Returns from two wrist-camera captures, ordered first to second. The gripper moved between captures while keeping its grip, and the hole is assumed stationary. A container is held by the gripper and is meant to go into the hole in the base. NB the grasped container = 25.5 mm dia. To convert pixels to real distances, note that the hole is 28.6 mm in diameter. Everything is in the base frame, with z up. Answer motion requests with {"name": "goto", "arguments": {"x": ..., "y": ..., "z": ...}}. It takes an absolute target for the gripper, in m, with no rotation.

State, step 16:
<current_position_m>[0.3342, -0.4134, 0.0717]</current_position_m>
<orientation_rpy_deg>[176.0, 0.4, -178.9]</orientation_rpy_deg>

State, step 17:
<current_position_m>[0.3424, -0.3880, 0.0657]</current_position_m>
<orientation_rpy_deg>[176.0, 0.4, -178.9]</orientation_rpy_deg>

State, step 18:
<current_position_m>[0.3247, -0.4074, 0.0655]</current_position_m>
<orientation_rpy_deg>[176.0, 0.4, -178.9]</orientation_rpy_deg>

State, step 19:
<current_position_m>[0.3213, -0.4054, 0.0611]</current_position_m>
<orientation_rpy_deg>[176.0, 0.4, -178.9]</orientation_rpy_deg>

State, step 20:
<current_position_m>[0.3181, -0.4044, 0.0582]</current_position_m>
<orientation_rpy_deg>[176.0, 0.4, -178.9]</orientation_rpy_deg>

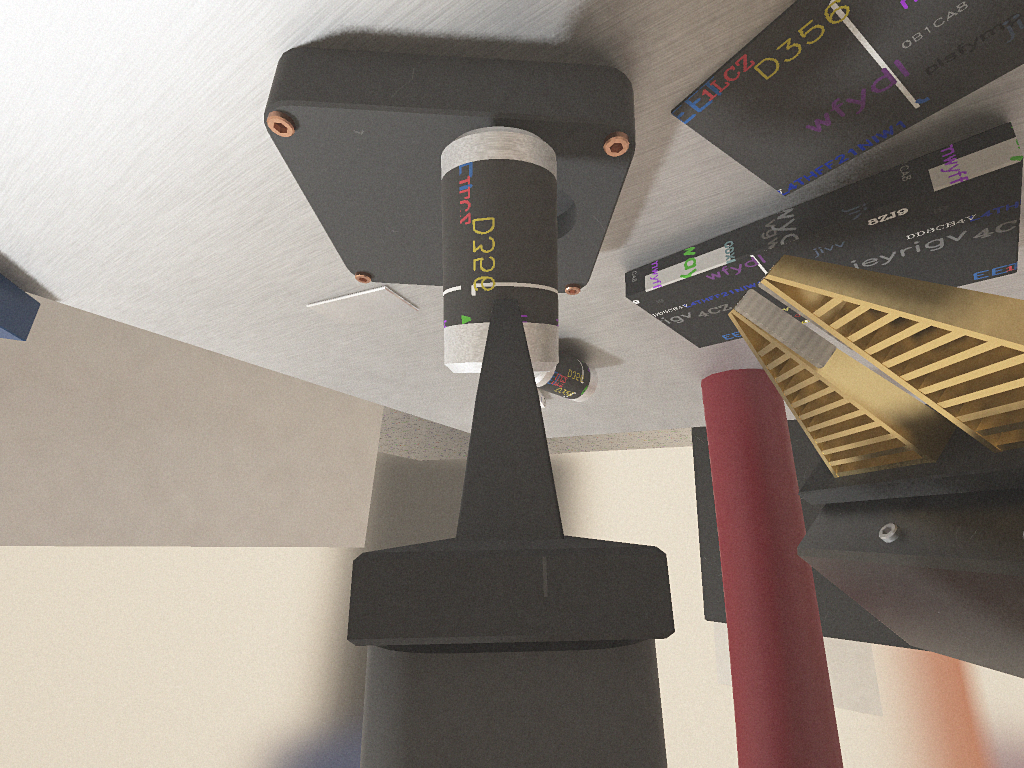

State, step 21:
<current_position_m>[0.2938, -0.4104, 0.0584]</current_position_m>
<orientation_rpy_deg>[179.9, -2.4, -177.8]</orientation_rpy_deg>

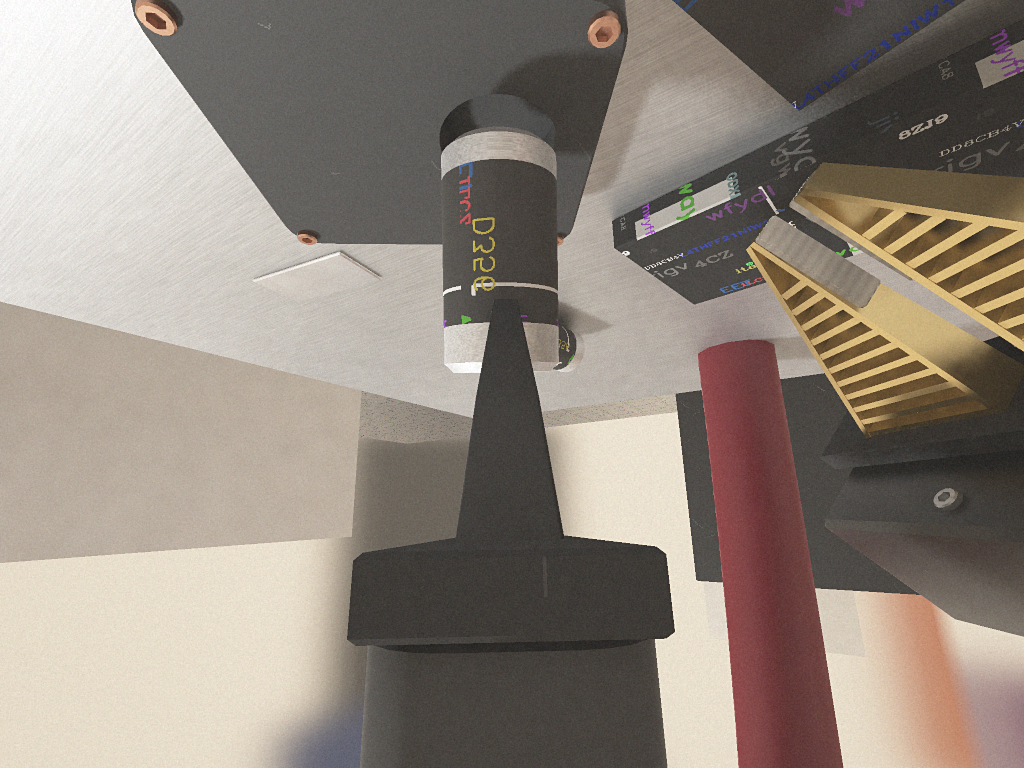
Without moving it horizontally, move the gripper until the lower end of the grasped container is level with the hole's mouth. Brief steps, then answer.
Now at [0.2938, -0.4104, 0.0584]
Move by [0.0000, 0.0000, -0.0094]
x: 0.2938 + 0.0000 = 0.2938
y: -0.4104 + 0.0000 = -0.4104
z: 0.0584 - 0.0094 = 0.0490
=> {"name": "goto", "arguments": {"x": 0.2938, "y": -0.4104, "z": 0.0490}}

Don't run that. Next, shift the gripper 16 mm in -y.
{"name": "goto", "arguments": {"x": 0.2938, "y": -0.4264, "z": 0.0584}}

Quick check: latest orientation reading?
[179.9, -2.4, -177.8]
